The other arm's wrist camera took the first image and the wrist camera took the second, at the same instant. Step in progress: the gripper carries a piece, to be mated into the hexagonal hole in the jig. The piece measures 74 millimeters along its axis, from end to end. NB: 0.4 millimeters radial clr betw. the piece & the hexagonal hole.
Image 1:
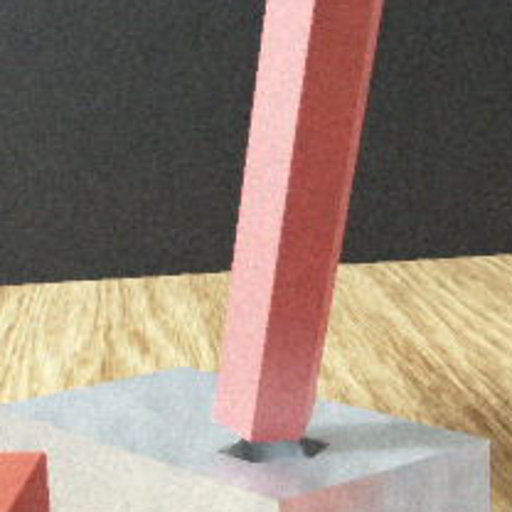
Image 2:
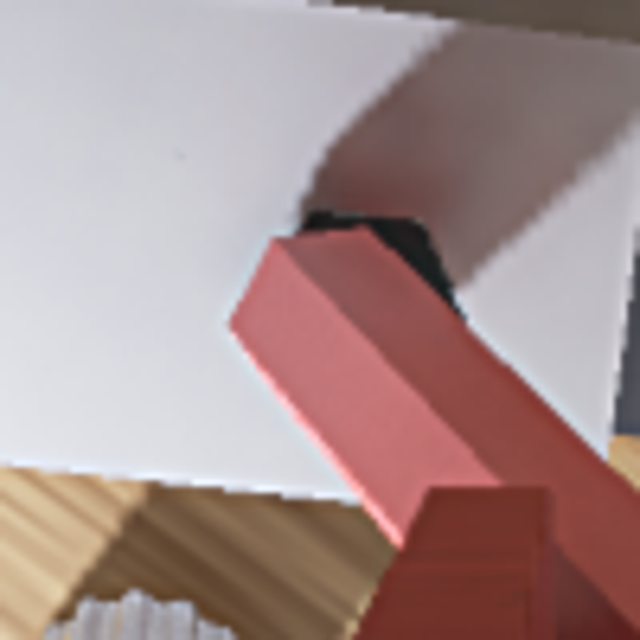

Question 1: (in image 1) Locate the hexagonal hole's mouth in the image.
[275, 446]
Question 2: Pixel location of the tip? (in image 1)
[263, 418]
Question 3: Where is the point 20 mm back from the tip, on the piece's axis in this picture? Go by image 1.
[287, 257]
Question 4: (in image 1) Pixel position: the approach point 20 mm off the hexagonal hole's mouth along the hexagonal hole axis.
[265, 272]
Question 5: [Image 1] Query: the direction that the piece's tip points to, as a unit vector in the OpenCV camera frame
[-0.16, 0.82, 0.54]
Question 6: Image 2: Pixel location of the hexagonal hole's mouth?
[359, 306]
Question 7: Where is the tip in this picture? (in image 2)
[323, 314]
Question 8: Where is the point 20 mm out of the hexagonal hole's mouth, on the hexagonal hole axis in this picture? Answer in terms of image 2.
[352, 404]
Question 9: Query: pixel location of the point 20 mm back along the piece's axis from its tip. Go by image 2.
[424, 424]
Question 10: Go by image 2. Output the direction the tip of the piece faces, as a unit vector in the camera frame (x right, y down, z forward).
[-0.40, -0.40, 0.82]
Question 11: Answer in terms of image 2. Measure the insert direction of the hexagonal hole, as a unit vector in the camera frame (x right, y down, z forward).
[-0.10, -0.38, 0.92]
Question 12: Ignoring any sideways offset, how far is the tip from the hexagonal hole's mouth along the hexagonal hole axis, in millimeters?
3.0 mm
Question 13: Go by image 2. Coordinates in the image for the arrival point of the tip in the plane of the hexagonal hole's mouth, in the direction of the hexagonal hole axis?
[324, 301]
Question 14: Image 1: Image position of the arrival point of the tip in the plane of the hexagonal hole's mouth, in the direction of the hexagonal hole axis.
[264, 443]
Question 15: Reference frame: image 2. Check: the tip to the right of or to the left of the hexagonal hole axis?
left
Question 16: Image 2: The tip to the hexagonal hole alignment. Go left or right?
right
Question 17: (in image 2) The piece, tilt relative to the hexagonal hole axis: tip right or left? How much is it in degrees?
18 degrees left
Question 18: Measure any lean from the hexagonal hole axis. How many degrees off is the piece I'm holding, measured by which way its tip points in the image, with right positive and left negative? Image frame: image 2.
-18°
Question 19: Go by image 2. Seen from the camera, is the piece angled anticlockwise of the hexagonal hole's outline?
Yes
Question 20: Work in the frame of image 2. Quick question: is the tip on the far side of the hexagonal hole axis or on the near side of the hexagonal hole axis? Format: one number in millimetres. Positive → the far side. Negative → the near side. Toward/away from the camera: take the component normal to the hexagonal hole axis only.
-0.1
